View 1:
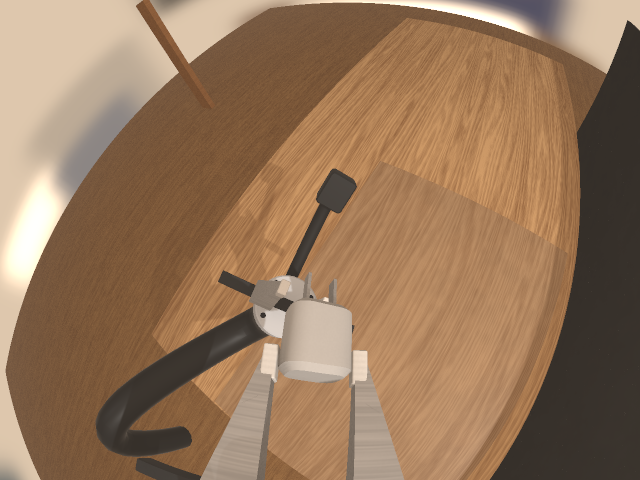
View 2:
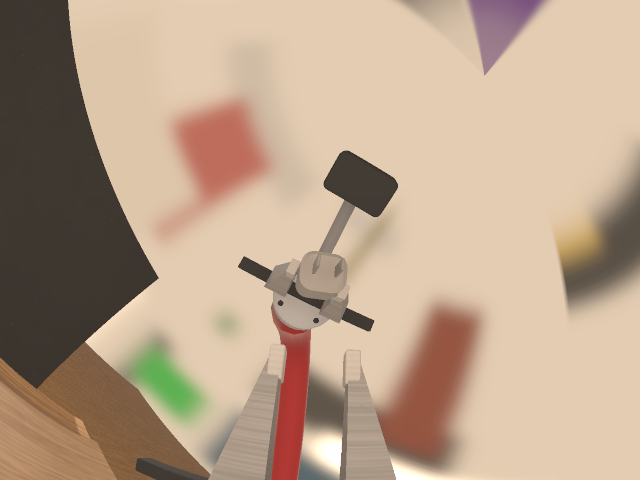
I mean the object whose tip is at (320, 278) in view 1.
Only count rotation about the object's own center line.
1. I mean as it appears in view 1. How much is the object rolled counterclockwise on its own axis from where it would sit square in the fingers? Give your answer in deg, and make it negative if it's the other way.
-18

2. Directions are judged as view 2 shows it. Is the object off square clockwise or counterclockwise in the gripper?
counterclockwise
